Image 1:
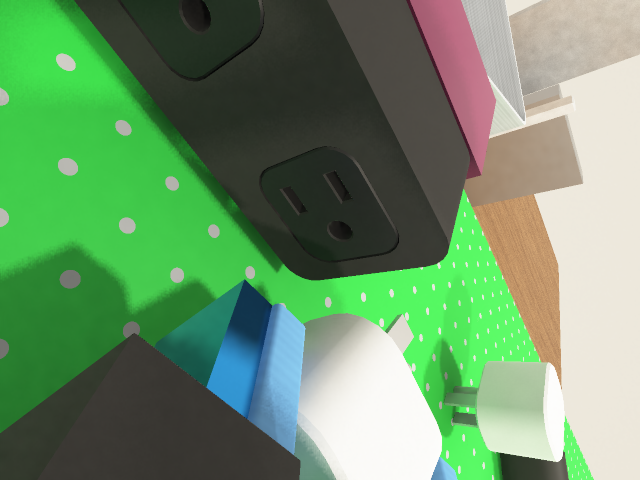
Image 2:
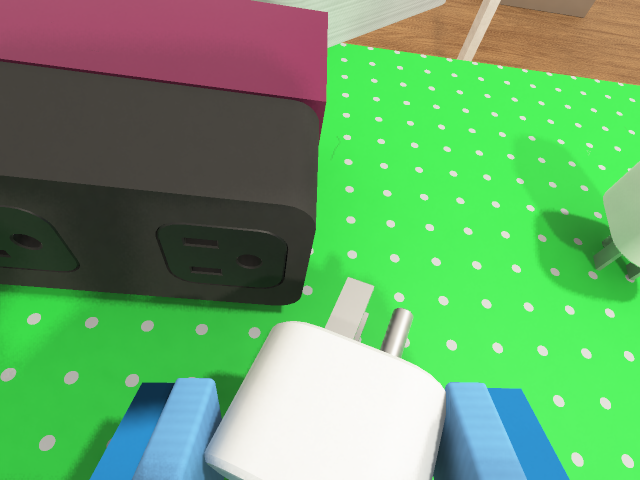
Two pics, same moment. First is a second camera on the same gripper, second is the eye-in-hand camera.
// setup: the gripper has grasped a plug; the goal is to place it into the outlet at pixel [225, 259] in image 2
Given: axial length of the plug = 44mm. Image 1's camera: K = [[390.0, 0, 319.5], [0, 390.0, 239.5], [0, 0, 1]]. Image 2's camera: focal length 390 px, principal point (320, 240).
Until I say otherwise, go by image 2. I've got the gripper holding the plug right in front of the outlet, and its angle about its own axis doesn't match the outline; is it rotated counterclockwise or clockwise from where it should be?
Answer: It's rotated 8.9° counterclockwise from where it should be.
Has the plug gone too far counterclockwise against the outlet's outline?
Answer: Yes
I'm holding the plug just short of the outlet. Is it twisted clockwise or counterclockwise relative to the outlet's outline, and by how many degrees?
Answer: Counterclockwise, 8.9 degrees.
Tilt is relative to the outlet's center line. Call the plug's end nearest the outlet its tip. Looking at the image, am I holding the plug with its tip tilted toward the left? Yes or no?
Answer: No
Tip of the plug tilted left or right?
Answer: Right
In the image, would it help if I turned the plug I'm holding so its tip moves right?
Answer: No
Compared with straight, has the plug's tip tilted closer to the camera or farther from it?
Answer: Farther from the camera.
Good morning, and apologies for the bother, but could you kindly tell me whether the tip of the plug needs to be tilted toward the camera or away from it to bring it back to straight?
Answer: Toward
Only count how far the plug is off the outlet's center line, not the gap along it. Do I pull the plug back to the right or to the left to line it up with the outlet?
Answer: left
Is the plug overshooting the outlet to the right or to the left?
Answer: right
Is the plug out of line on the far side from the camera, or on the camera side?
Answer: On the far side from the camera, 1.3 mm.
